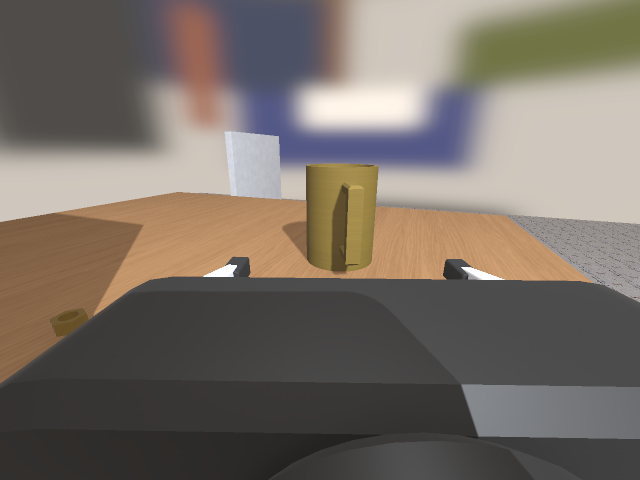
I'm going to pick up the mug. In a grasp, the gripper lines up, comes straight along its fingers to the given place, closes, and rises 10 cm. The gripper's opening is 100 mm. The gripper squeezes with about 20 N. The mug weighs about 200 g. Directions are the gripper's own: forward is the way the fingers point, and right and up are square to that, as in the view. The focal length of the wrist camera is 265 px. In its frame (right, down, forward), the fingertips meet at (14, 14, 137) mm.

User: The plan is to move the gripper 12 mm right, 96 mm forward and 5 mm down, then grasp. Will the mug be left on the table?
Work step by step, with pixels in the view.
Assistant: Open fingertips: (293, 225) and (409, 226)
Their height above the table: 47 mm
Way in: clear.
The fingers overlap it by 22 mm from their tips.
Width at the pads: 12 mm
Once gripped, the pads press on it head-on.
Weight: about 200 g
Center of mass: (341, 221)
The pads can hold that.
Answer: No.
